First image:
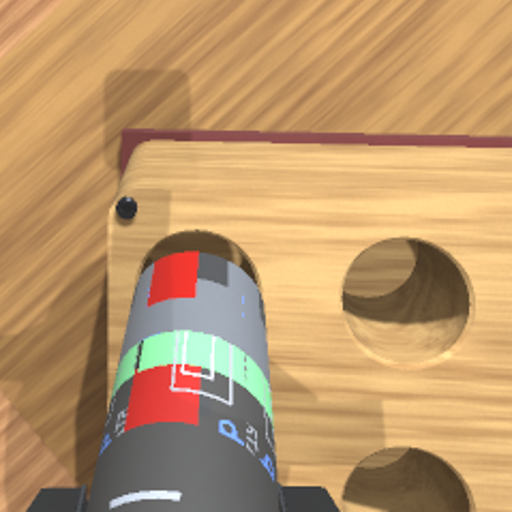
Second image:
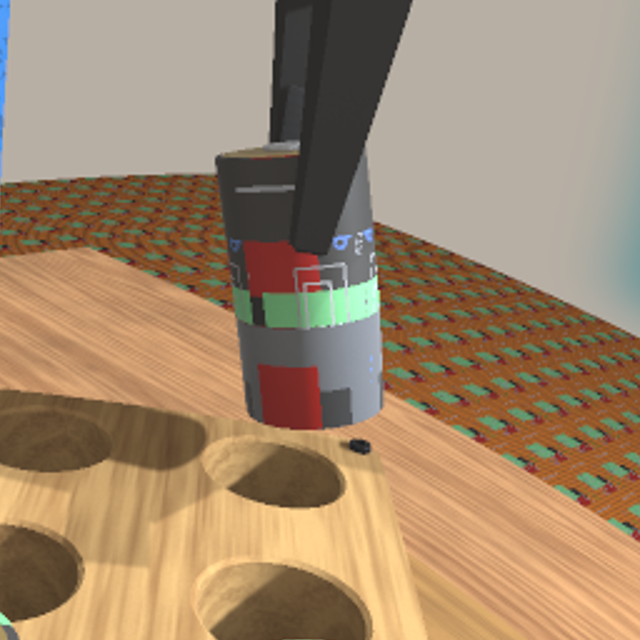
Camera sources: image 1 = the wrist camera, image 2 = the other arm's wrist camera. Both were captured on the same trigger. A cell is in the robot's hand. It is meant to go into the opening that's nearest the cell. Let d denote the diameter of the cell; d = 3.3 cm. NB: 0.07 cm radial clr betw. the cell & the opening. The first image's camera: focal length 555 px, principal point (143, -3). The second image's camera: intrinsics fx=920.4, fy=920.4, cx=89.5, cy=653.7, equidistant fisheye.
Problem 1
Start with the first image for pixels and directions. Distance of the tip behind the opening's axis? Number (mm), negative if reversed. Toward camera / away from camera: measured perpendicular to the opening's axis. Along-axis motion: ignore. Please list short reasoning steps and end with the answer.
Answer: The first image: tip at (198, 307), opening at (197, 294)
The second image: tip at (315, 405), opening at (274, 469)
Let g be the gap along the axis, d the offset away from the first image's camera, and s the offset to the right in the first image
s ≈ 0.0 mm
In the first image it looks 2.9 mm out along the axis: 0.46 g + 0.89 d = 2.9
In the second image it looks 17.1 mm out along the axis: 0.89 g - 0.07 d - 0.45 s = 17.1
Solving: g = 18.7 mm, d = -6.4 mm
Answer: -6.4

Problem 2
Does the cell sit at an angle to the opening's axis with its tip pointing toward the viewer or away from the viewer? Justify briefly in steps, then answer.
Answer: If it were straight, the cell would be seen about 28° from end-on
It's seen about 43° from end-on
Its rear end leans 43 - 28 = 15° away from the viewer, so its tip points toward the viewer
Answer: toward

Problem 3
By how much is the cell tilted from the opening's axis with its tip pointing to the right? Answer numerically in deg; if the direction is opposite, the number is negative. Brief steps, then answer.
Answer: Tip at (198, 307)
30 mm back along its center line: (189, 424)
If it were straight, that would be at (200, 389)
The difference has a component of 11.5 px to the left
At about 5.05 px/mm, that's 11.5 / 5.05 = 2.3 mm
Its rear end leans asin(2.3 / 30) = 4° that way, so its tip points to the right
Answer: 4
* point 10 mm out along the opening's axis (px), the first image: (198, 313)
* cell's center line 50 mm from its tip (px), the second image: (295, 197)
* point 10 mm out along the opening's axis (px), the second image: (282, 433)
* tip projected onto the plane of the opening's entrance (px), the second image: (300, 473)
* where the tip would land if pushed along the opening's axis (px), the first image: (197, 271)
